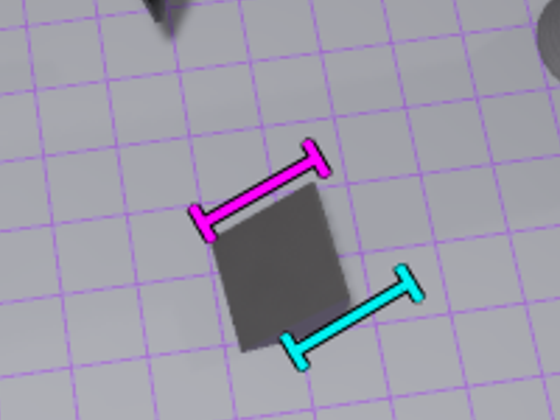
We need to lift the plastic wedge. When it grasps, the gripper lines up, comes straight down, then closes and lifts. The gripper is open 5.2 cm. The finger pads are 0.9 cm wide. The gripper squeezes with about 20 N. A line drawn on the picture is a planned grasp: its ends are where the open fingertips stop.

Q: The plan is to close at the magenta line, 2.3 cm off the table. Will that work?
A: No
